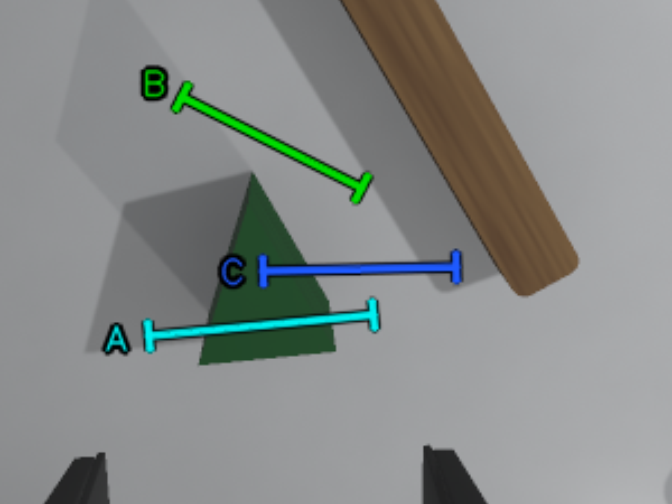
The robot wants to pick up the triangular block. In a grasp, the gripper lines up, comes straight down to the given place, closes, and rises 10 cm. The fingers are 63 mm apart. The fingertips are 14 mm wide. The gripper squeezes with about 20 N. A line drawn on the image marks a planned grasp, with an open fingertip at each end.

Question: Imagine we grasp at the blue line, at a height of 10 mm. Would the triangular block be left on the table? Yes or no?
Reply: Yes
